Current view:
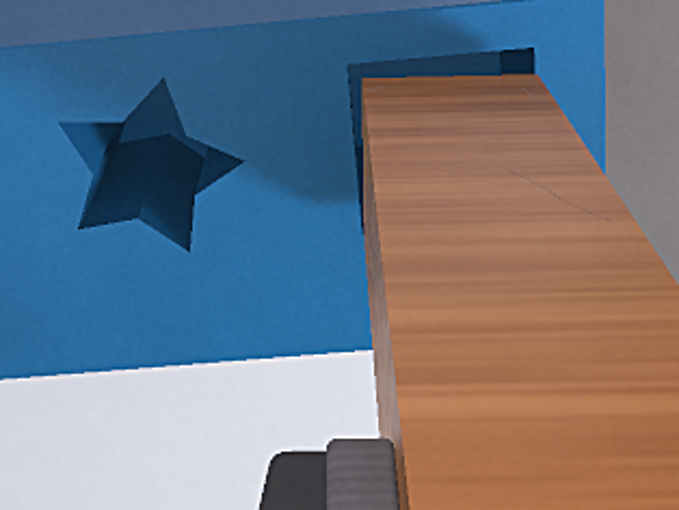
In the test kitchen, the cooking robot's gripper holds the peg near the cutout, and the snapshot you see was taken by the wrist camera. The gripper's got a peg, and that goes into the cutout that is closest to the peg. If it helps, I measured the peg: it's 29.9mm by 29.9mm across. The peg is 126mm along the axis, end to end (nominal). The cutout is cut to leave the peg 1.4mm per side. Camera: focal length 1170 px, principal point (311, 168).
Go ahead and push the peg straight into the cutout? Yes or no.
No. Twist the peg 4° anticlockwise, as seen from its tail end. Then slide it straight in.
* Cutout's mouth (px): (445, 143)
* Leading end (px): (448, 159)
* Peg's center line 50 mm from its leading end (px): (485, 280)
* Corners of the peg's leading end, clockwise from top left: (361, 78), (537, 74), (531, 236), (364, 239)
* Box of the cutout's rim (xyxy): [346, 47, 539, 234]
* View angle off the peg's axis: 20°
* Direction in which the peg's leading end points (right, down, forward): [0.01, -0.33, 0.94]
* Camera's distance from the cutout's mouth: 21.2 cm
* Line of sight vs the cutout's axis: 21°
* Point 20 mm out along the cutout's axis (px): (457, 185)
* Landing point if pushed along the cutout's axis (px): (445, 146)
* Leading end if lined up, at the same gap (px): (449, 156)
